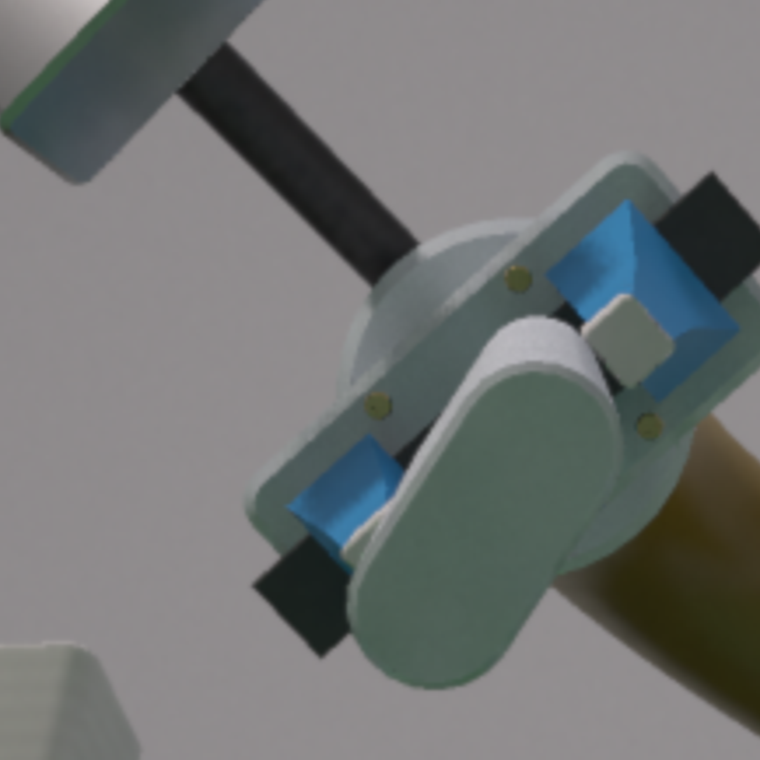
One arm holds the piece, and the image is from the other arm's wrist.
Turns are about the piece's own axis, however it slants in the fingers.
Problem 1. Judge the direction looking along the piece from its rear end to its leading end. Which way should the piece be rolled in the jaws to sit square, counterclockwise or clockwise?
counterclockwise
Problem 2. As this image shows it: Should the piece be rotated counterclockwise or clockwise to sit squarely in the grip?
clockwise
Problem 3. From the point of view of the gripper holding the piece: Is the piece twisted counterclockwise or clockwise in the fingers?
clockwise
